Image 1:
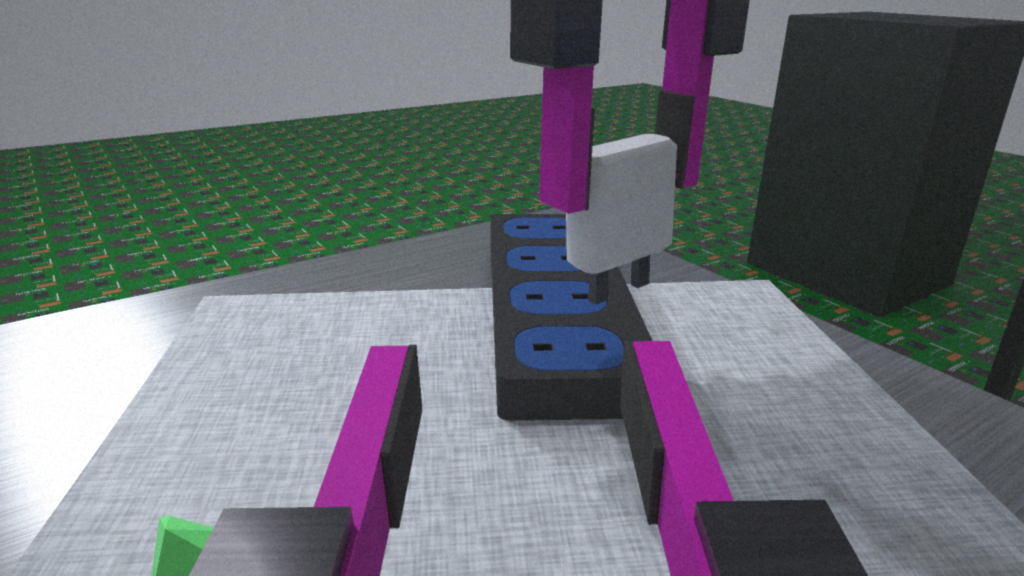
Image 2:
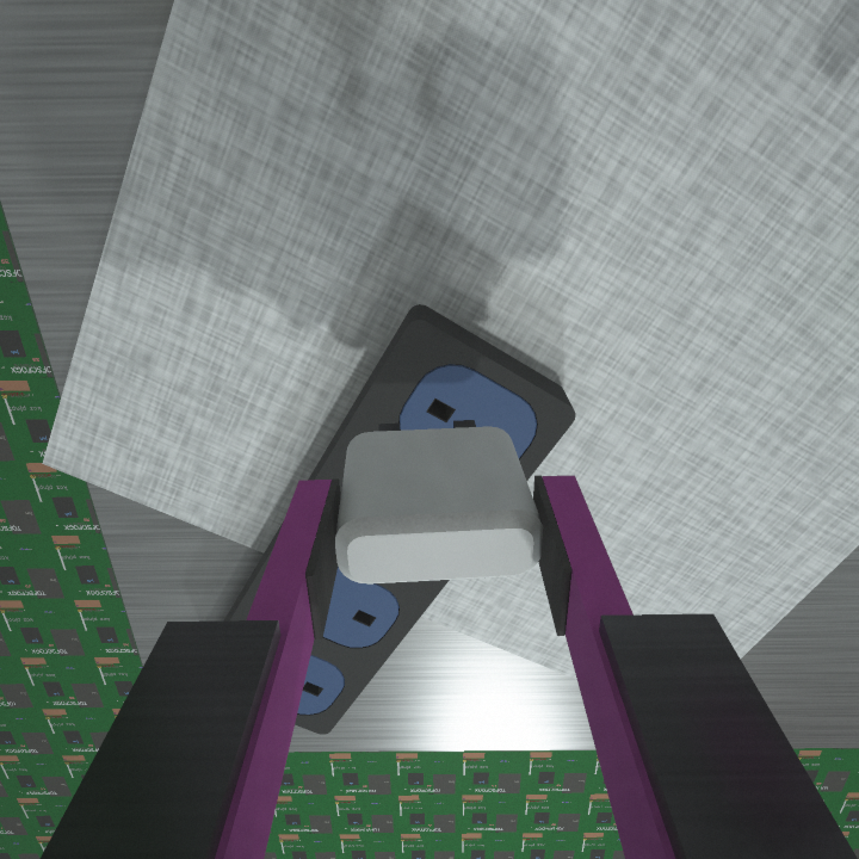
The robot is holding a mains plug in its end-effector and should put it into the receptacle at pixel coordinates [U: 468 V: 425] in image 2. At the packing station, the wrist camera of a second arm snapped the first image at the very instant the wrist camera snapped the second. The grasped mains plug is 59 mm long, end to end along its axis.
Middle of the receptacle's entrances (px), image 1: [569, 346]
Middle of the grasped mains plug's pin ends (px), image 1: [619, 293]
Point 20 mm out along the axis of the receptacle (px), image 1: [572, 303]
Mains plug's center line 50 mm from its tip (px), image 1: [621, 169]
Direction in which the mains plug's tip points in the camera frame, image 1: [0.05, 0.90, 0.43]
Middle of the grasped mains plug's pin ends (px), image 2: [426, 427]
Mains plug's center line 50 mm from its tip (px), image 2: [438, 529]
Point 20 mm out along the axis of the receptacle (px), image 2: [471, 453]
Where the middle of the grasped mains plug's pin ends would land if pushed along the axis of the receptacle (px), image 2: [427, 393]
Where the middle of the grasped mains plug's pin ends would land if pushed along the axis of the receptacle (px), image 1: [614, 349]

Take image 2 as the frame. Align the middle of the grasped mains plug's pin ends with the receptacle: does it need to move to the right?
Yes

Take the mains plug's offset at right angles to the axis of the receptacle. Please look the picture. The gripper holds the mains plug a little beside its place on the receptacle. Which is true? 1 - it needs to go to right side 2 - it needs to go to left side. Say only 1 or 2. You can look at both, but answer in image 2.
1

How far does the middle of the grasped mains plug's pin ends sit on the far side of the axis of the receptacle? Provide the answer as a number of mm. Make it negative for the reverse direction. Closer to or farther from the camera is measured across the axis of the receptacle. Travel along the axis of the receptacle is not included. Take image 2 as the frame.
-13

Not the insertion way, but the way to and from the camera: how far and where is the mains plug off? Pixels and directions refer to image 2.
13 mm too close to the camera

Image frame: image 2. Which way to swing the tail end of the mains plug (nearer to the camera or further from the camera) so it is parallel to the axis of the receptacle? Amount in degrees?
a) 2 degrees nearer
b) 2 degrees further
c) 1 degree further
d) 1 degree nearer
a

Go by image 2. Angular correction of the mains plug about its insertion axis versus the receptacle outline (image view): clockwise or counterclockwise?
clockwise

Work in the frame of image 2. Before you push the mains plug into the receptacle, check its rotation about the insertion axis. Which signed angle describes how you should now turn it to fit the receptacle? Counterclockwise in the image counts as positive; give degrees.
-32°

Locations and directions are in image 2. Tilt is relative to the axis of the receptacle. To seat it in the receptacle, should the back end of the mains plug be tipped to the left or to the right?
left
